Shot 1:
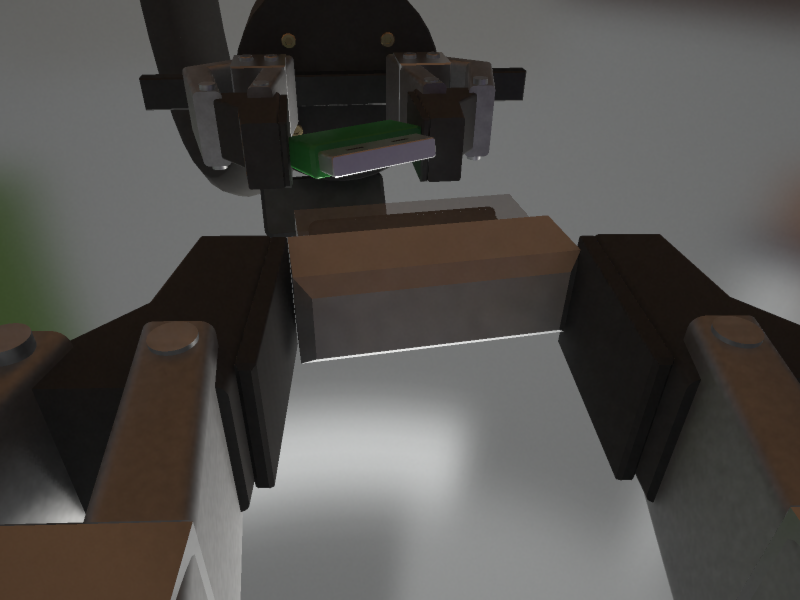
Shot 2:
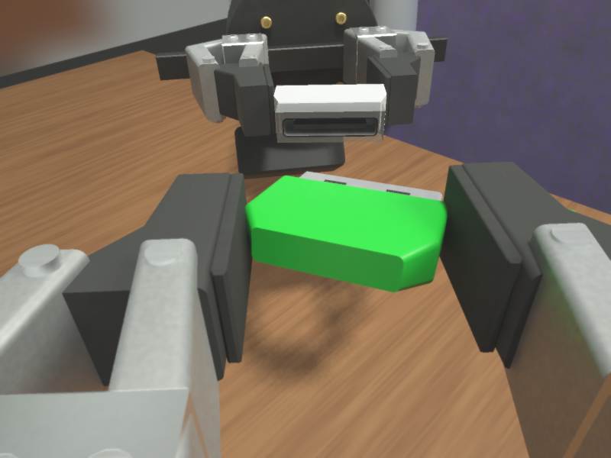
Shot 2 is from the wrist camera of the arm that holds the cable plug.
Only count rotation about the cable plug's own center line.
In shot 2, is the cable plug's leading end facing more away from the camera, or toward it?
Away

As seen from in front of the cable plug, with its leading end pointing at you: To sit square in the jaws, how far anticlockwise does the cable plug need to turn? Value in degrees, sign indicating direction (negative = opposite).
-4.1

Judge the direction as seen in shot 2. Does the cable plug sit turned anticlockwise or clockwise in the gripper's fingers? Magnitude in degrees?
4.1° clockwise

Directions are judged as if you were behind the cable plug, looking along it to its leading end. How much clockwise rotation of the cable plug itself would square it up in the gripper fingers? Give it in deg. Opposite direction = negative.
-4.1

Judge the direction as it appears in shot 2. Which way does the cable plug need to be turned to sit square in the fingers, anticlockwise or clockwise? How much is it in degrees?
4.1° anticlockwise
